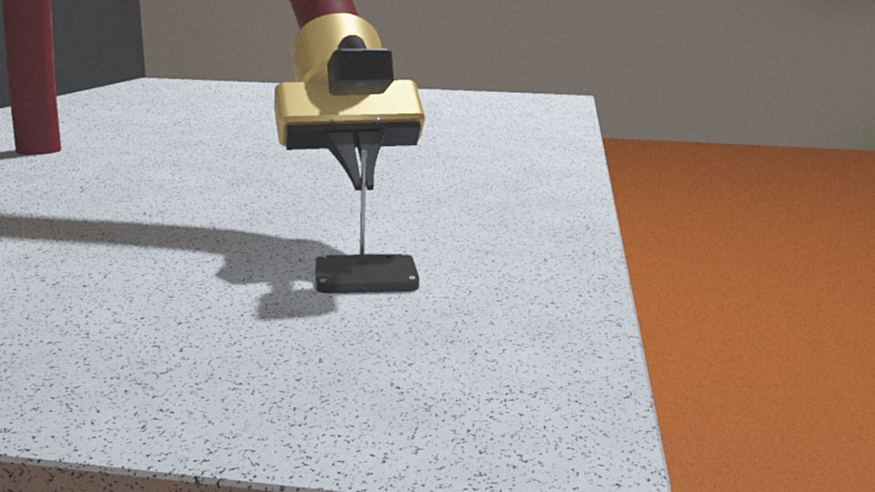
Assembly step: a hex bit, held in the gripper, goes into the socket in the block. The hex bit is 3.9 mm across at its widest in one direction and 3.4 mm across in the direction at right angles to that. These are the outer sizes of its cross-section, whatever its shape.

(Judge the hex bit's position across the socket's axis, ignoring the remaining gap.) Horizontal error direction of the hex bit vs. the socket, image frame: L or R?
L
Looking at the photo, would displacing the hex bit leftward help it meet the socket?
No
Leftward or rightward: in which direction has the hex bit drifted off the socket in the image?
Leftward
